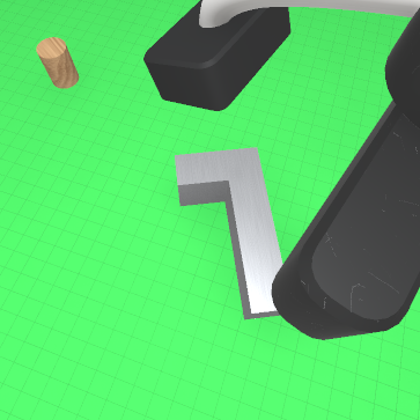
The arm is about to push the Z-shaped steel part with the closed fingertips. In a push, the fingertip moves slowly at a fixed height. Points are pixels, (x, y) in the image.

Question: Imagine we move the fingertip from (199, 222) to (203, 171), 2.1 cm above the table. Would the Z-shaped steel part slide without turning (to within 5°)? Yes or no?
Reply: No
